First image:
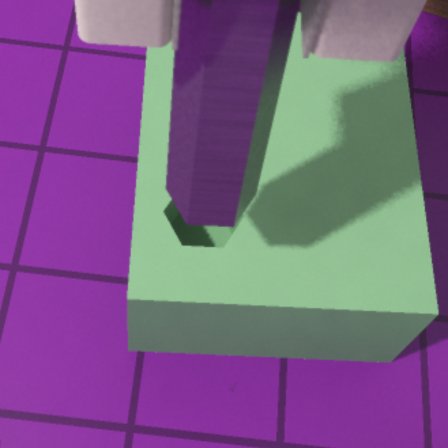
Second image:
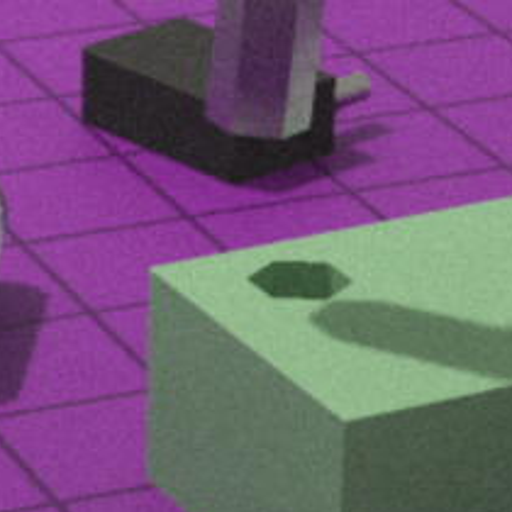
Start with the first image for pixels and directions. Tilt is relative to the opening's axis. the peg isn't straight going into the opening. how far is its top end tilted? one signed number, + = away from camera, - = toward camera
+6°
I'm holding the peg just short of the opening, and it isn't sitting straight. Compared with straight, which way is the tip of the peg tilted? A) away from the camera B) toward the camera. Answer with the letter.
B
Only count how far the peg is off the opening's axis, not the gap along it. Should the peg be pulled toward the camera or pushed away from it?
pushed
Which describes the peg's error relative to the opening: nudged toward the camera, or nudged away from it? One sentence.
It's nudged toward the camera.
